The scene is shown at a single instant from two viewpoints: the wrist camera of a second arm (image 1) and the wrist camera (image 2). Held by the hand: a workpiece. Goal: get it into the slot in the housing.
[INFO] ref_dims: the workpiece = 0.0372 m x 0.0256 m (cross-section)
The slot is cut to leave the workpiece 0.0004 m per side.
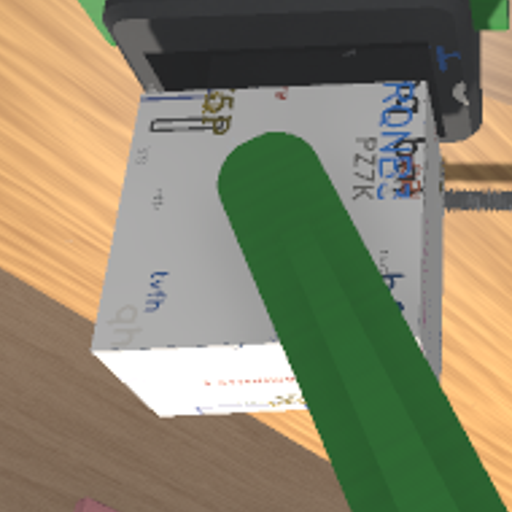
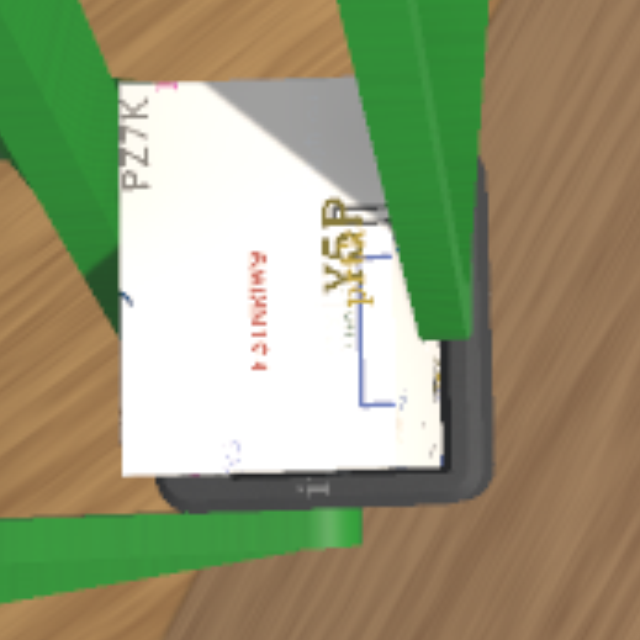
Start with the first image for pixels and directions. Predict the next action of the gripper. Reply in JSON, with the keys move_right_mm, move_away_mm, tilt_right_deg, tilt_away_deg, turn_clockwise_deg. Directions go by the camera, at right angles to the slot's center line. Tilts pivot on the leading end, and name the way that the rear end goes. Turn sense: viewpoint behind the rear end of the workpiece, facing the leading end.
{"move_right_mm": -0.3, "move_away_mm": 0.1, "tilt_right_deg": 0, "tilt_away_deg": 0, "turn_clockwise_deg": 0}
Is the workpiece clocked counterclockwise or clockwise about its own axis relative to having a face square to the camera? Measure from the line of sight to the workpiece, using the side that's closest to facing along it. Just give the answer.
Counterclockwise
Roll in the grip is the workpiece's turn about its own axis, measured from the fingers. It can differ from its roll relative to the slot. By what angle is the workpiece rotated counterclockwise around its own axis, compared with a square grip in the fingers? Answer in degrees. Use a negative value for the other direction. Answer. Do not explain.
0
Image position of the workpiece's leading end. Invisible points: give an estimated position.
(303, 134)
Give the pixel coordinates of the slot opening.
(305, 97)
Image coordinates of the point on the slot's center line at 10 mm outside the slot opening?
(299, 159)
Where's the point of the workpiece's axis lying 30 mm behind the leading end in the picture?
(282, 343)
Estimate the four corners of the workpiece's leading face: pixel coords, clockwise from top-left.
(141, 92), (426, 79), (444, 170), (195, 181)
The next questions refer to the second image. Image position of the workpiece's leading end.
(328, 310)
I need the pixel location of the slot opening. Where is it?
(338, 317)
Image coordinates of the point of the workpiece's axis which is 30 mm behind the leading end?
(266, 279)
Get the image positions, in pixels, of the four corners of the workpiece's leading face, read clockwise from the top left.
(215, 156), (434, 149), (442, 466), (220, 474)
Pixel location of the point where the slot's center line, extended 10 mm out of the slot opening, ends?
(322, 309)
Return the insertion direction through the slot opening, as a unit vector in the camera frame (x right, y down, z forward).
[-0.01, 0.08, 1.00]
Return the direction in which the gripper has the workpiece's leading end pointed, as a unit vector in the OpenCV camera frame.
[-0.01, 0.08, 1.00]
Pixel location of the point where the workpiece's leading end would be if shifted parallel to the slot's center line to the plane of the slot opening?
(337, 315)
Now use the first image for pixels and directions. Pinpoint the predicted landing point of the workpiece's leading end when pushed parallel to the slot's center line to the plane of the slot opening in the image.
(307, 97)
